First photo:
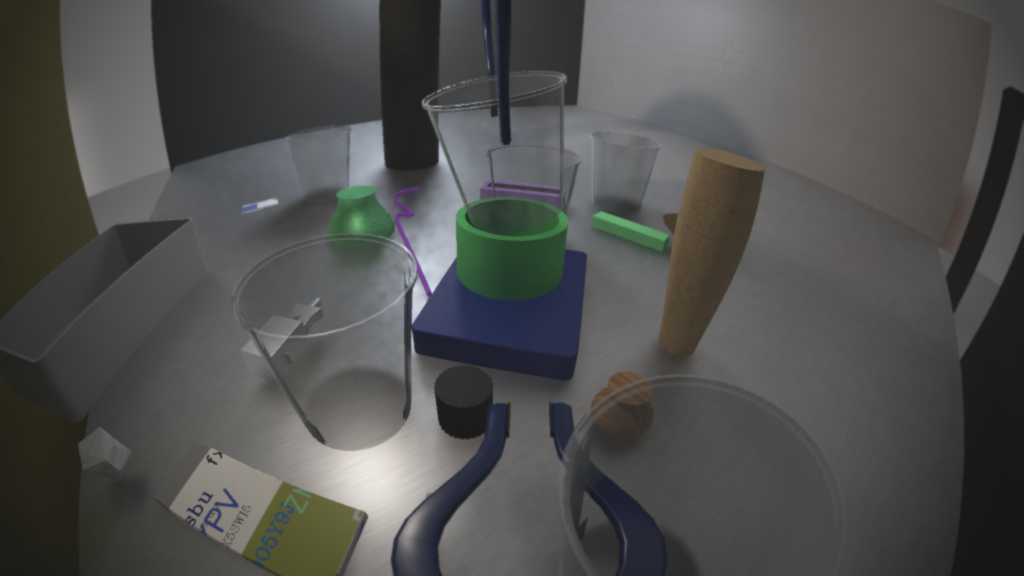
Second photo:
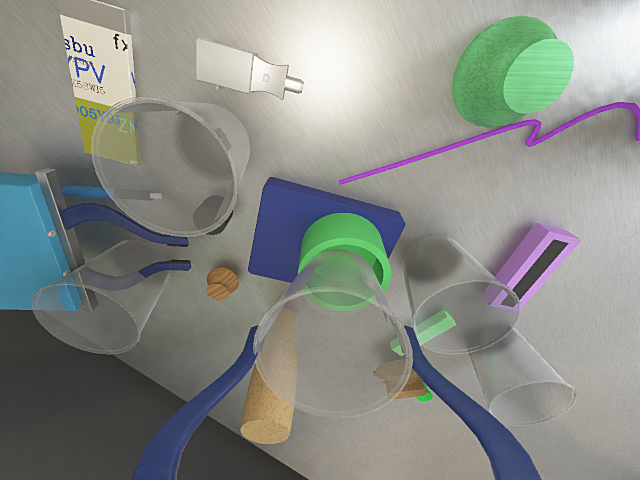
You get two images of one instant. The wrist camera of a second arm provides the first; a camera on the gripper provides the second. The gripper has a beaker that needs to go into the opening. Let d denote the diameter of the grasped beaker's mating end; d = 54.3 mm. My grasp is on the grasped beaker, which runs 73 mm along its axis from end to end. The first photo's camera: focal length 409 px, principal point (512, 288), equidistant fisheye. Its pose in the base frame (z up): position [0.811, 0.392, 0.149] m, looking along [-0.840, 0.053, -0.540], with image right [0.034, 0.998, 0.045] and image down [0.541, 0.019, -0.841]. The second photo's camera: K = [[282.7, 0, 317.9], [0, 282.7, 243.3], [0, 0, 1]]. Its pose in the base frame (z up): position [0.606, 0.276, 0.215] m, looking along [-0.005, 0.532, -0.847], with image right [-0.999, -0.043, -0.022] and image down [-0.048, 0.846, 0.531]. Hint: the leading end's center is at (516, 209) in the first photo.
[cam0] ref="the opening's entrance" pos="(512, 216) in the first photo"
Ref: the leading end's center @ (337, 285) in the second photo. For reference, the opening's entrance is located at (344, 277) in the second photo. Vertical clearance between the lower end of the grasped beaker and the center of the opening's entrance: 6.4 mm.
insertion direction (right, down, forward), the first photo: [-0.05, 0.84, 0.54]
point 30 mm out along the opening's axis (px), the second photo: (346, 307)
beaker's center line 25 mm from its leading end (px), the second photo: (335, 304)
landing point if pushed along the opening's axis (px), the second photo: (337, 279)
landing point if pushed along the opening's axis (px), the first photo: (515, 219)
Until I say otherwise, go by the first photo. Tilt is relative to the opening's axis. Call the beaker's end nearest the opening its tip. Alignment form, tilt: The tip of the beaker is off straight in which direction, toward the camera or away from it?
The tip is off straight by 6° away from the camera.
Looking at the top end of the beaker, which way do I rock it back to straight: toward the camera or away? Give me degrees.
Away from the camera, 6°
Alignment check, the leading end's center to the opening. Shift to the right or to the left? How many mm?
2.1 mm left
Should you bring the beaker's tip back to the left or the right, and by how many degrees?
The left, 12°
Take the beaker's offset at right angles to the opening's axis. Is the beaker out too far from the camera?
No
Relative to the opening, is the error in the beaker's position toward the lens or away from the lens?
Toward the lens
